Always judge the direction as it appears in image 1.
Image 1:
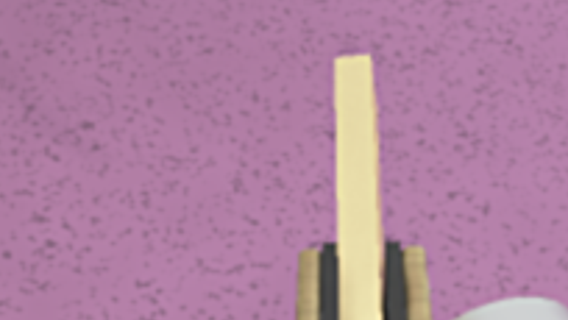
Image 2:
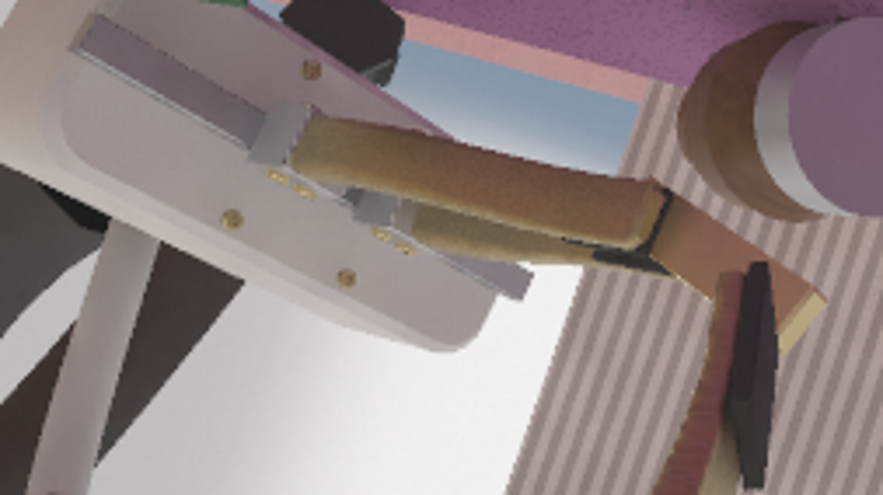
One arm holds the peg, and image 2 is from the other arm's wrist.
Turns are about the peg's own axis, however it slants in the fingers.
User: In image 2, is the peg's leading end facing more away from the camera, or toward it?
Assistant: toward
